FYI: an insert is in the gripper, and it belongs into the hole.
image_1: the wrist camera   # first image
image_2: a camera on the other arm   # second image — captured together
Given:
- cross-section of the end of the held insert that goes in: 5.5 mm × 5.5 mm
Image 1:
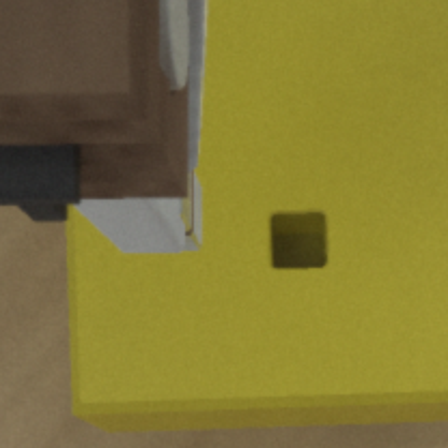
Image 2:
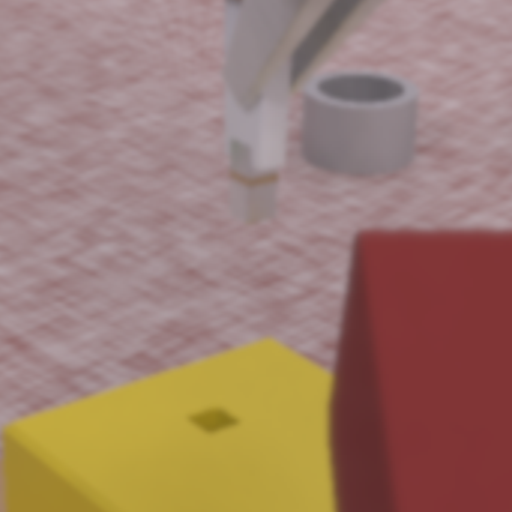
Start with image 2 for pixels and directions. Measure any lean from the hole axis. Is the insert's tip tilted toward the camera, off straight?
Yes.

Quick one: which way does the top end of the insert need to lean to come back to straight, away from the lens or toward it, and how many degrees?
Toward the lens, 2.8°

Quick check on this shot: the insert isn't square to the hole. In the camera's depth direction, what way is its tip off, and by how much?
Toward the camera, 2.8°

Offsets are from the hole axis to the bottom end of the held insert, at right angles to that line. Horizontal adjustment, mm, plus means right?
-5.3 mm

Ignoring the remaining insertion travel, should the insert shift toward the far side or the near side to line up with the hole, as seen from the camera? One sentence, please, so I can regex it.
It should shift toward the near side.

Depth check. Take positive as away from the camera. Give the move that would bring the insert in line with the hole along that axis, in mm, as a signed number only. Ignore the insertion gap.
-10.9

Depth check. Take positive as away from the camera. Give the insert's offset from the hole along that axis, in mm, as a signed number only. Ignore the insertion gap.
+10.9
